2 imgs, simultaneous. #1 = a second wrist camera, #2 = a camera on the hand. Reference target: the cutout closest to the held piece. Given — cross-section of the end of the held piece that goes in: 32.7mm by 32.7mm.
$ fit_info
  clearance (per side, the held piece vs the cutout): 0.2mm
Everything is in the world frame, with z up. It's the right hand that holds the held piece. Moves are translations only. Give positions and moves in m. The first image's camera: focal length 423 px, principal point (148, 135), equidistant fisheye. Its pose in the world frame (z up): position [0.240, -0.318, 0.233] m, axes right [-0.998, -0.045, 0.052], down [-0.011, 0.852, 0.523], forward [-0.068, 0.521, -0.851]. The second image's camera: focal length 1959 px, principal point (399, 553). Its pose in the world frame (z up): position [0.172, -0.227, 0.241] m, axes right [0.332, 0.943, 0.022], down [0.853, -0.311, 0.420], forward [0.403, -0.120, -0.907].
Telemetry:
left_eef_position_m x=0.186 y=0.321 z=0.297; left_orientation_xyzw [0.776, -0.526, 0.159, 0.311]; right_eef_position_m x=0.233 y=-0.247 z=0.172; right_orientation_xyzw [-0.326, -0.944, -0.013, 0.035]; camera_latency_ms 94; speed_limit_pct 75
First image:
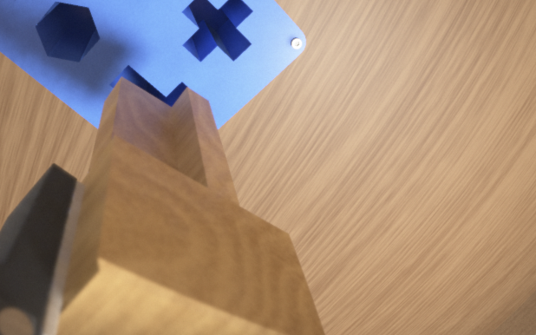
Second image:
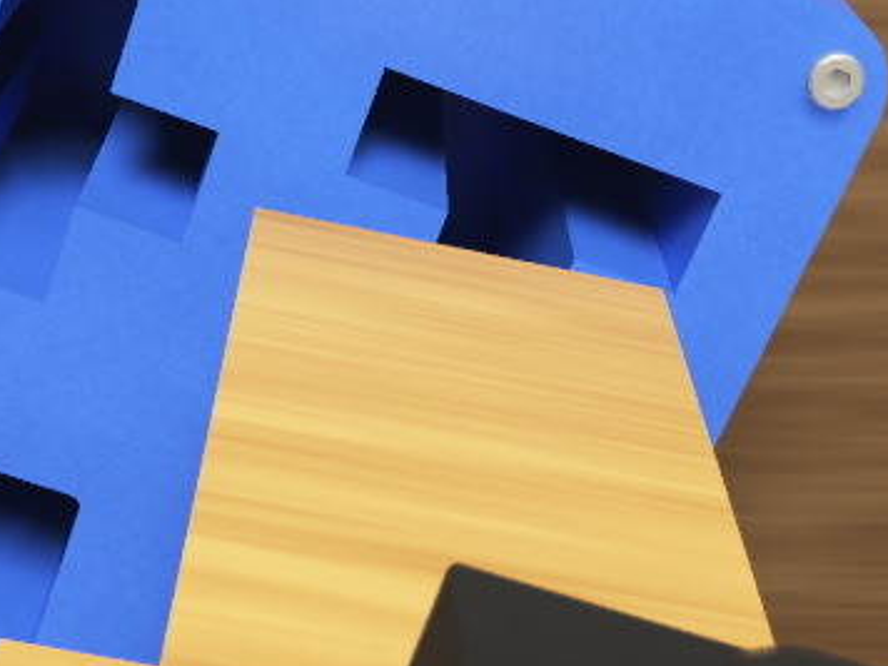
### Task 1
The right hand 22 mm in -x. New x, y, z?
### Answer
x=0.211 y=-0.247 z=0.172
